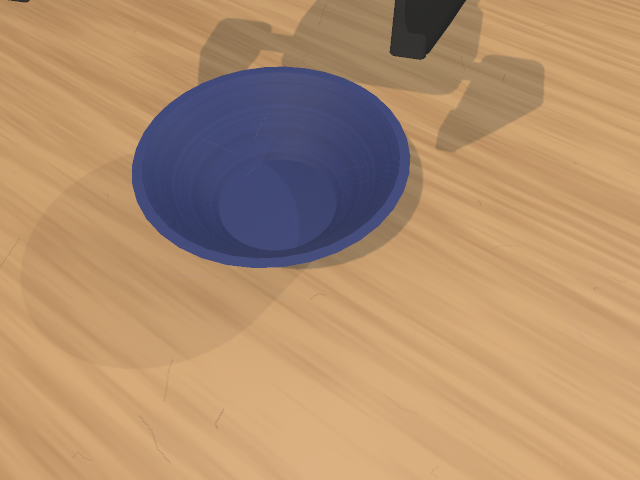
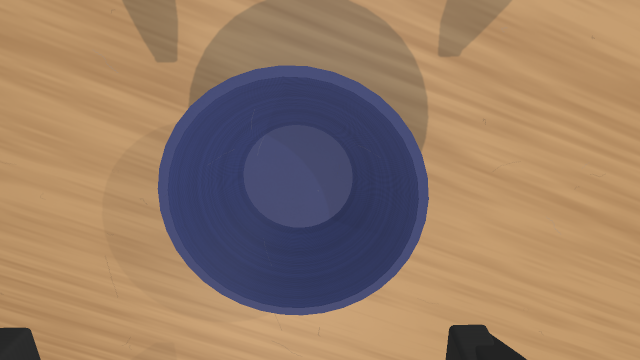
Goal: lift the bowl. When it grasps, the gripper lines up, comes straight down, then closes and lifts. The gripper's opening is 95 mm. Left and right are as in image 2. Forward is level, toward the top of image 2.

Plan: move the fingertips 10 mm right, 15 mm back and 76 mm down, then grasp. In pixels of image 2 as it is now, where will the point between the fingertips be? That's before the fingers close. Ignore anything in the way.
(302, 244)

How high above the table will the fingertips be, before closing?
12 mm

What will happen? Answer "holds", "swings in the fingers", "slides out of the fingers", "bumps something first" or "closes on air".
holds

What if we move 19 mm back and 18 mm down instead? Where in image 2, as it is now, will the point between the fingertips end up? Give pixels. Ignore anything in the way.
(257, 355)

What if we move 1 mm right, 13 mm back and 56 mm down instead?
(276, 262)
